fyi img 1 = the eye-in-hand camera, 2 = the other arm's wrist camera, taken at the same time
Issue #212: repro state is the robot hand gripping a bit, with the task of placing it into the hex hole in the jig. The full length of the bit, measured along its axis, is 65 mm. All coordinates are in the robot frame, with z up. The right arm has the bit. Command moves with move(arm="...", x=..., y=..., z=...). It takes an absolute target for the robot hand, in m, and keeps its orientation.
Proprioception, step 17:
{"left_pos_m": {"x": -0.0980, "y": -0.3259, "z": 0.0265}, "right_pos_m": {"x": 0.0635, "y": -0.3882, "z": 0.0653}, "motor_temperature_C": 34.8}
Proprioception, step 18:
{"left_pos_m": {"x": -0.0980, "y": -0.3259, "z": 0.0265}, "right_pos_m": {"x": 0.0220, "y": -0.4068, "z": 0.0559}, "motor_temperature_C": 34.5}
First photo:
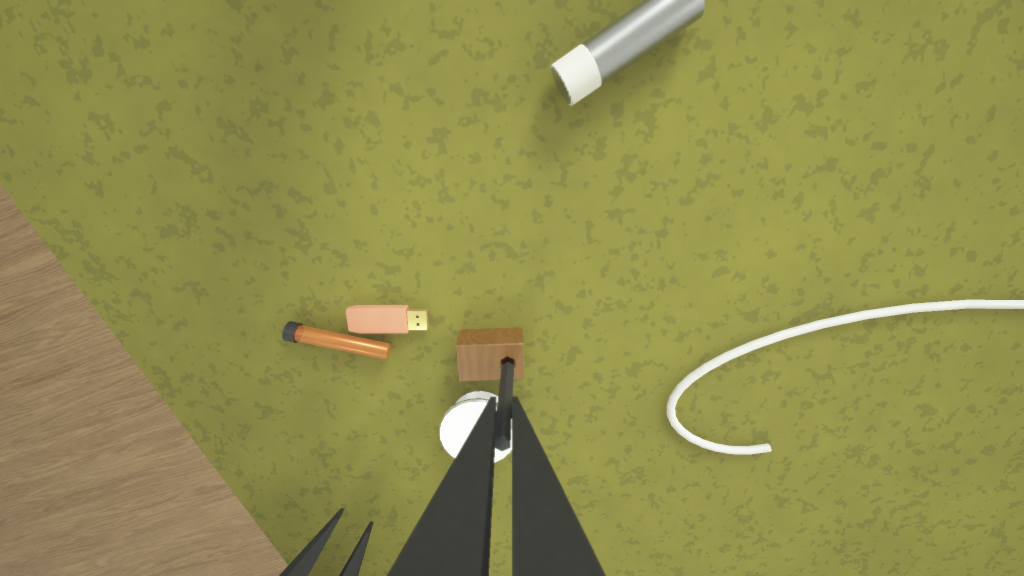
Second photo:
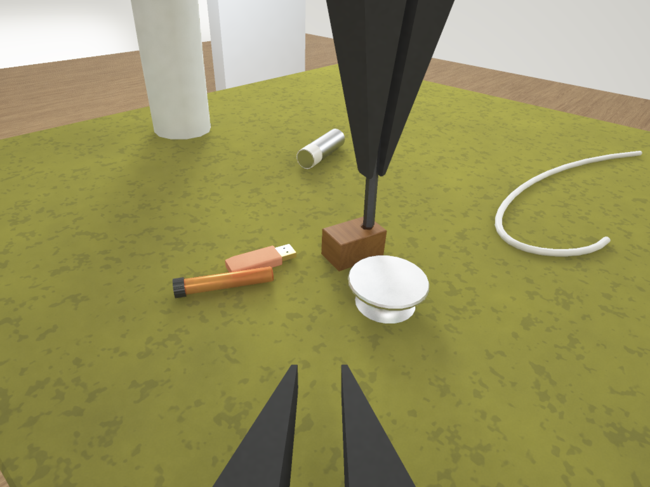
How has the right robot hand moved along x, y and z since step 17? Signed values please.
{"x": -0.0415, "y": -0.0186, "z": -0.0094}
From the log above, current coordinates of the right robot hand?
{"x": 0.0220, "y": -0.4068, "z": 0.0559}
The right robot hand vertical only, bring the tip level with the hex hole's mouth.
move(arm="right", x=0.0220, y=-0.4068, z=0.0542)
